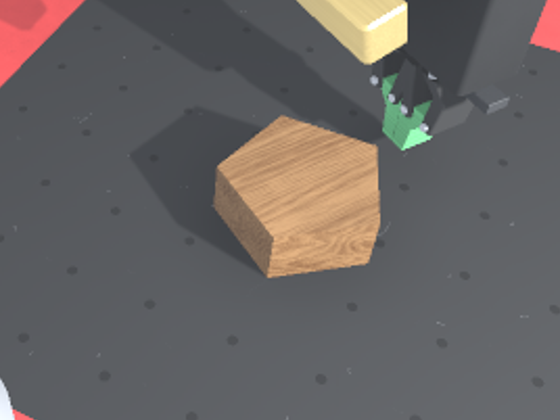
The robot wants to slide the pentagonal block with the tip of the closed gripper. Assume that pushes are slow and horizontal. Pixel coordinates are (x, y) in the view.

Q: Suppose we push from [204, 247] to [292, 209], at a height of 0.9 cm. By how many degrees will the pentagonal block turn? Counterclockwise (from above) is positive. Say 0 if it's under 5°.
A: 0
